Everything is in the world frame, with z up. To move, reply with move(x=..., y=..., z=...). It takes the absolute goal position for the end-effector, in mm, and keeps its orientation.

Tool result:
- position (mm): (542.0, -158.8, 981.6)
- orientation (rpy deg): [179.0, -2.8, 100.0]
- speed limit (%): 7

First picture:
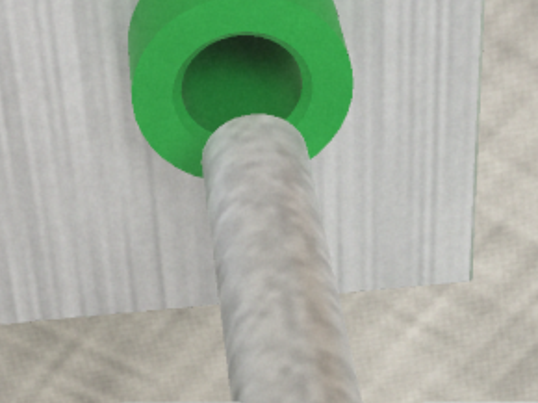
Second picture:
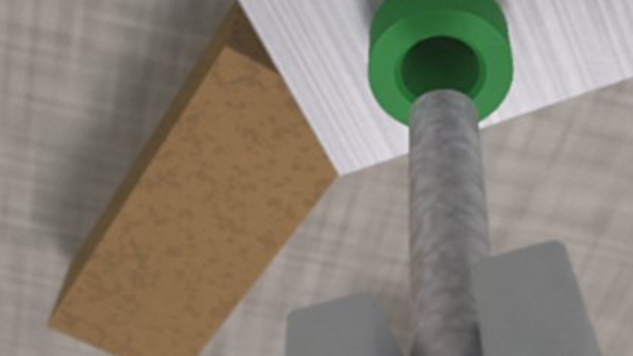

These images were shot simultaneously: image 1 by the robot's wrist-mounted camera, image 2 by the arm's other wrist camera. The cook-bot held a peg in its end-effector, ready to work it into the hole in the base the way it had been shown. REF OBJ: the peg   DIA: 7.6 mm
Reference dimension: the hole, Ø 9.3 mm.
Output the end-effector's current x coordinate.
542.0 mm
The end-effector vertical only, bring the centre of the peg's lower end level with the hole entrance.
move(x=542.0, y=-158.8, z=972.5)
